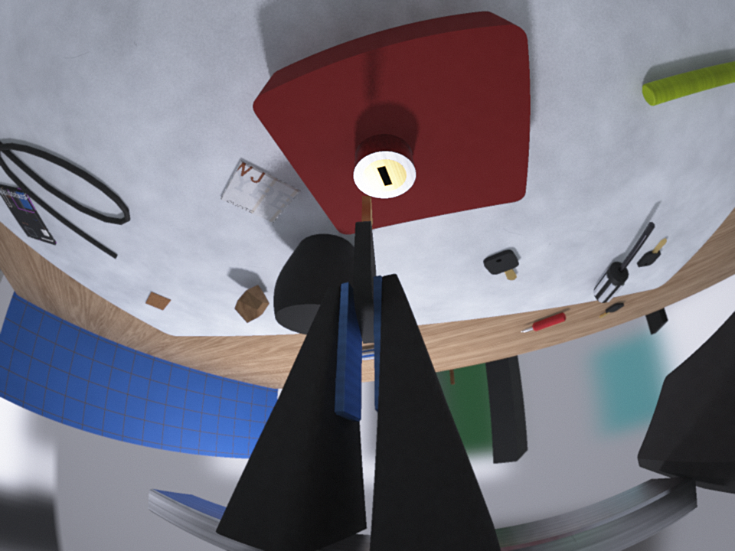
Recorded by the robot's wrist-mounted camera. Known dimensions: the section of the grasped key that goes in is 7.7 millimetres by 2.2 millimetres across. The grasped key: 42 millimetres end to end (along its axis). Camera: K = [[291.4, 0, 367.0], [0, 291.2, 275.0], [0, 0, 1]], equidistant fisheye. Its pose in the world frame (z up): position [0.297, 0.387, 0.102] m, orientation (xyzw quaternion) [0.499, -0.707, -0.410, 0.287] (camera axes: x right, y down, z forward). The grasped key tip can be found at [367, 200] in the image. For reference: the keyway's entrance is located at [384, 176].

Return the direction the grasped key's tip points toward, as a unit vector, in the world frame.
[-0.14, 0.05, -0.99]
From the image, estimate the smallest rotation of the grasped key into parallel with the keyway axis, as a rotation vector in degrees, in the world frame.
[-3, -8, 0]
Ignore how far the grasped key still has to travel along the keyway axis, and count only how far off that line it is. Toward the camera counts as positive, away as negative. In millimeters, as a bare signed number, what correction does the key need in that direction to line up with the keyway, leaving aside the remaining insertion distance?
1.0
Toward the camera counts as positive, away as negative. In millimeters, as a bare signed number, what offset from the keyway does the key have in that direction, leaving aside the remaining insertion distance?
-1.0
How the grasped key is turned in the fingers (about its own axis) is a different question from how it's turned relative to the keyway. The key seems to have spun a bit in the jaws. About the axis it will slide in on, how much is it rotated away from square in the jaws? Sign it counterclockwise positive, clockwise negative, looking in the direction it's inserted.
-15°
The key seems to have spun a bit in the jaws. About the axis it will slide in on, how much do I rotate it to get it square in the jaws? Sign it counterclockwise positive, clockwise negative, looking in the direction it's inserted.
15°
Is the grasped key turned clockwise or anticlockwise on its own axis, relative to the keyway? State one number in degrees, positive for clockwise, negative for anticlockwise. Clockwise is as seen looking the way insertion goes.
15
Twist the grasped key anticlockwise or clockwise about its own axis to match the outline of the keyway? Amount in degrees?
15° anticlockwise
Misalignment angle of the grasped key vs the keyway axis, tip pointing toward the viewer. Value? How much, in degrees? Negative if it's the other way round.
-8
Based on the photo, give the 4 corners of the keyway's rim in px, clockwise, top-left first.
[376, 167], [385, 165], [392, 184], [384, 186]
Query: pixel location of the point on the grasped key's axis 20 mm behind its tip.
[367, 249]
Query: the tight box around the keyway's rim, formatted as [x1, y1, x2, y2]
[376, 165, 392, 186]
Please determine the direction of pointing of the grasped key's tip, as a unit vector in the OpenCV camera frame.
[0.00, -0.78, 0.62]
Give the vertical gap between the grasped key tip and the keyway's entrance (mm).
9.7
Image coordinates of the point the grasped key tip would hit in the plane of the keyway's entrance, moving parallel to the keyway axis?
[367, 178]
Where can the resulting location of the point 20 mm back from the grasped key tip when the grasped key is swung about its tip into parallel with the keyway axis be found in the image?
[367, 256]
